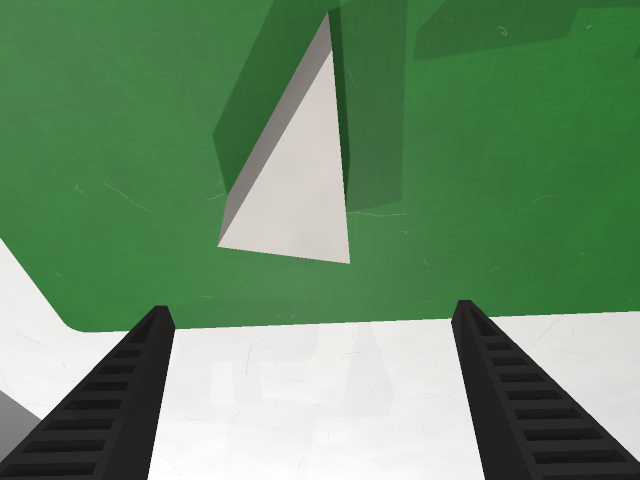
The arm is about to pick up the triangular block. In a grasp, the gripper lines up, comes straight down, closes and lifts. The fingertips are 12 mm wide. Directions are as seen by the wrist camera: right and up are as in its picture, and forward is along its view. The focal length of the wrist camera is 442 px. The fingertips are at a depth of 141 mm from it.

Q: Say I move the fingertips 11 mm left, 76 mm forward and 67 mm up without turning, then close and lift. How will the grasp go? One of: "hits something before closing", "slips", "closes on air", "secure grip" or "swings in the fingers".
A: secure grip
